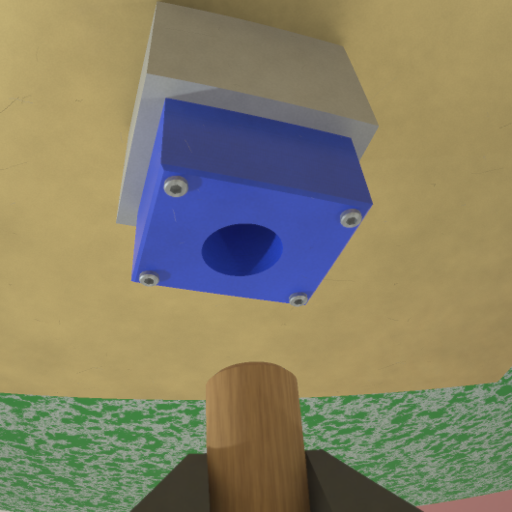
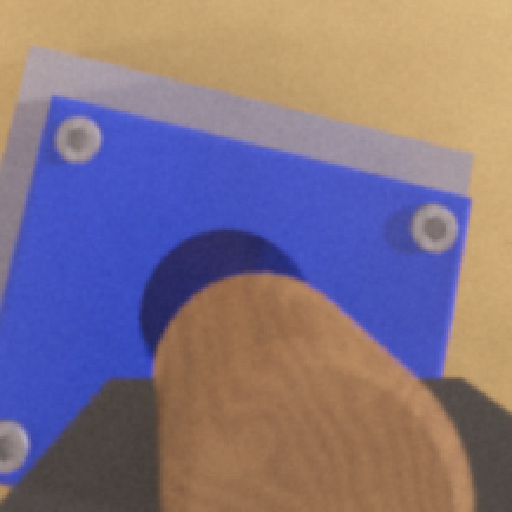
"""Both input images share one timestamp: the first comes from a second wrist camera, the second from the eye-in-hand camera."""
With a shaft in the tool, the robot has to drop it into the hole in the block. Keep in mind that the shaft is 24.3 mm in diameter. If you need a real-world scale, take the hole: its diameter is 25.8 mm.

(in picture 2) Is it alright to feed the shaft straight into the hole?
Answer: Yes. It's lined up and straight, so slide it straight in.
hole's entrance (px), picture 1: (242, 251)
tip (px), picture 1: (251, 379)
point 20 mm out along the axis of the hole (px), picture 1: (246, 303)
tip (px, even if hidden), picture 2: (260, 386)
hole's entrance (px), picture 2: (227, 322)
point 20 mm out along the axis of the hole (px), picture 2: (239, 346)
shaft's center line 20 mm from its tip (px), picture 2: (280, 428)
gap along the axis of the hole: 44.9 mm
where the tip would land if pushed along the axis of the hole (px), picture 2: (228, 324)
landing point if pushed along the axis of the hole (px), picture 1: (242, 250)
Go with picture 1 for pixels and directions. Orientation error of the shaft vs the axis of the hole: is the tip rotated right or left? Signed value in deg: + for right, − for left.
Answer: 0
